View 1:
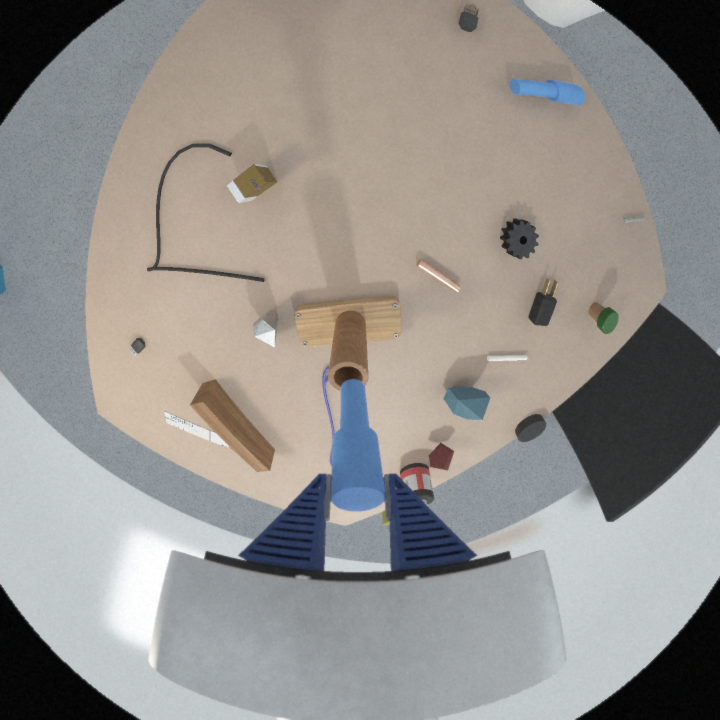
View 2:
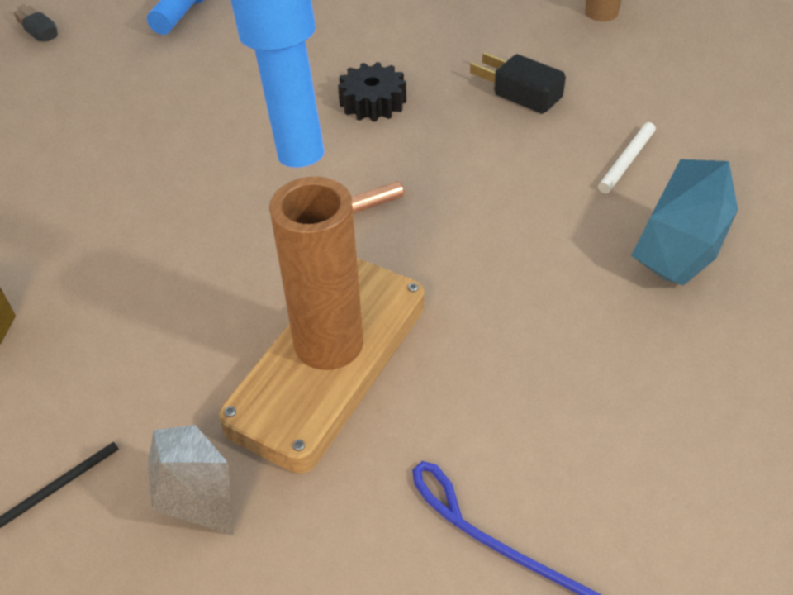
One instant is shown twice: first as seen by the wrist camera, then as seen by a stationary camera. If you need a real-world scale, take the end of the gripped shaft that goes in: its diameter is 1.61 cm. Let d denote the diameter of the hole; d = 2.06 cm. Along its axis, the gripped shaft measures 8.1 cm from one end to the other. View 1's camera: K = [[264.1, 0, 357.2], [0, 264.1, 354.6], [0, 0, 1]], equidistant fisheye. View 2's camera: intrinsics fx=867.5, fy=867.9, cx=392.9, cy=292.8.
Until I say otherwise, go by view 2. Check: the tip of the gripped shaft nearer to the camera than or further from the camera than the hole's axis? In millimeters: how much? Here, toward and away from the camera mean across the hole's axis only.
further, 6 mm
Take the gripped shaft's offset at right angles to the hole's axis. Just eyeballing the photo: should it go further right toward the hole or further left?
It should go further right.
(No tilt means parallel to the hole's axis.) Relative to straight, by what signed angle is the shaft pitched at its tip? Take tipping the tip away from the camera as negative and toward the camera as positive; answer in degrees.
+6°
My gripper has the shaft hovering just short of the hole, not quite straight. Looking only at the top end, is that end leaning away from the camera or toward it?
Away from the camera.
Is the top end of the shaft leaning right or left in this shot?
Left.
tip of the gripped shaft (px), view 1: [352, 389]
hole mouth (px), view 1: [348, 378]
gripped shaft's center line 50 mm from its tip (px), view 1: [355, 447]
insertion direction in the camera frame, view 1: [0.00, -0.59, 0.81]
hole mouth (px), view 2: [310, 202]
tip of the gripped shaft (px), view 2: [300, 154]
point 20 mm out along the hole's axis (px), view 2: [305, 158]
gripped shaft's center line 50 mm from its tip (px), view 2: [274, 15]
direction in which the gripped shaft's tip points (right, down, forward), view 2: [0.09, 0.73, 0.67]
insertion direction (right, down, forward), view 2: [0.03, 0.67, 0.75]
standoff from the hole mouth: 17 mm
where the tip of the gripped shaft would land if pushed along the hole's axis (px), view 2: [305, 191]
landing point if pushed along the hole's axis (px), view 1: [353, 372]
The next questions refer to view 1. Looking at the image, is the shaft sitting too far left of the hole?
No
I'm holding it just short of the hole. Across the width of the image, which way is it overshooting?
To the right.
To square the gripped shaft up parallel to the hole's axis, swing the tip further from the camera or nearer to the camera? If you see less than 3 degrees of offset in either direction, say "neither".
nearer
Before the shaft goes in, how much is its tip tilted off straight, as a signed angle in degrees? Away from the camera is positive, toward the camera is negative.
+6°
